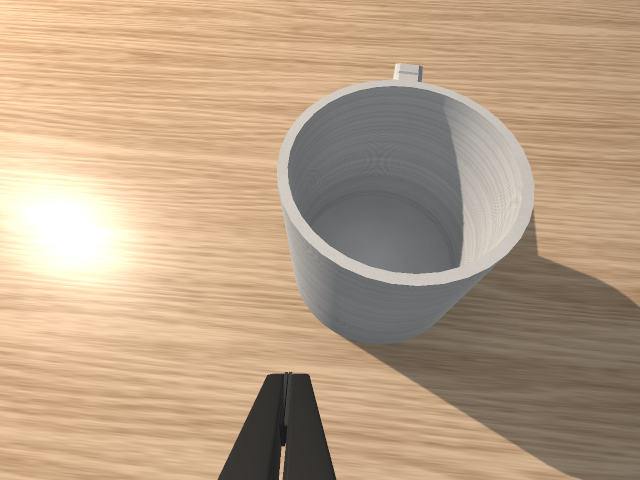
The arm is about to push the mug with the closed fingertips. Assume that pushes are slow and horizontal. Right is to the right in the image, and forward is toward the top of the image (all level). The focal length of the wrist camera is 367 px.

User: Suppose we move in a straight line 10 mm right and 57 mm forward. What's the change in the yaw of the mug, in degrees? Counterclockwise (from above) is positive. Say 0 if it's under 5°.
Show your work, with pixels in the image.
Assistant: The push goes from (289, 381) to (322, 218).
In the image, it goes mostly up.
The center of mass is at (384, 221). Projected to the push's height, it's at (393, 190).
The push's line passes left of the center of mass.
Pushing up, left of the center of mass, turns it clockwise.
Answer: -15
